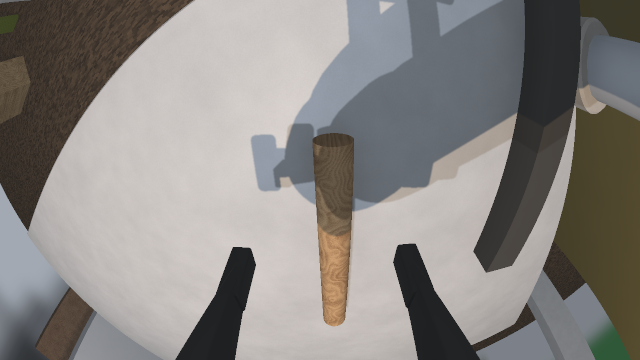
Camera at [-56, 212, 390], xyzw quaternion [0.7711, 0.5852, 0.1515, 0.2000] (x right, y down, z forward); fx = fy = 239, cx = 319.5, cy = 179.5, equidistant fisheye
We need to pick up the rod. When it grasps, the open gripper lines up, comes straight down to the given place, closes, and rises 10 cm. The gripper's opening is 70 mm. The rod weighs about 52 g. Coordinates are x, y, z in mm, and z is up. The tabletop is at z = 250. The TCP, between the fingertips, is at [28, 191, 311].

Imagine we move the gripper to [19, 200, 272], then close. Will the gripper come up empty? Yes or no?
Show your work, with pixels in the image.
Open fingertips: [276, 196] and [392, 193]
Their height above the table: 22 mm
Way in: clear.
The fingers overlap it by 2 mm from their tips.
They meet a corner or a slope.
That's too steep for friction to hold.
Answer: Yes
